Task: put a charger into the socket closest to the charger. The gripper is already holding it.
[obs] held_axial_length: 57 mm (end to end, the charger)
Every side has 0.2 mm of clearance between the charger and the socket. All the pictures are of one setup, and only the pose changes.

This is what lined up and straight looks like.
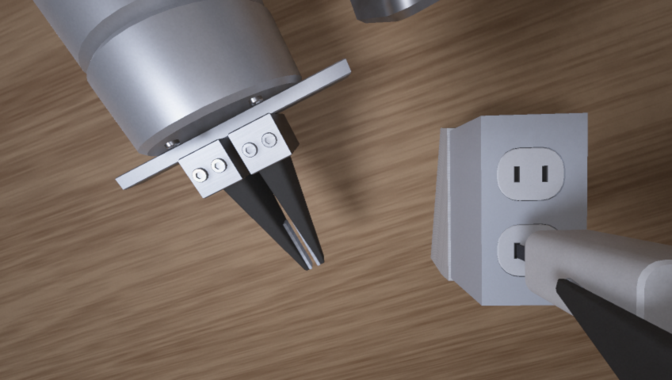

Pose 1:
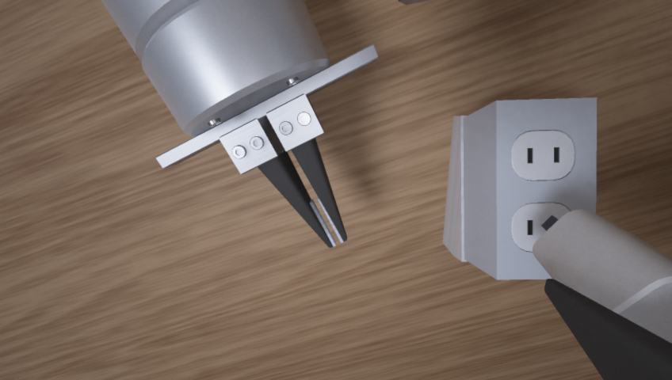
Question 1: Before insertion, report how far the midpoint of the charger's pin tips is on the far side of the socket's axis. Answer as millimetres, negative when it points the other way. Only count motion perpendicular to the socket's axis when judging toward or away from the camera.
-1.7
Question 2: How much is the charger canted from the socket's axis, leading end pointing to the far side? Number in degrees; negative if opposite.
9
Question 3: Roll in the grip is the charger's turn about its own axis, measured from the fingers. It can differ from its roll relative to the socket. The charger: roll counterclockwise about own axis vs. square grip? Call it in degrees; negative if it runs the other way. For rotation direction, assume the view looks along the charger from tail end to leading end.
-29
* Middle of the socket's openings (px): (543, 227)
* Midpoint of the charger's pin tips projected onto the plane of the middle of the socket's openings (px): (540, 223)
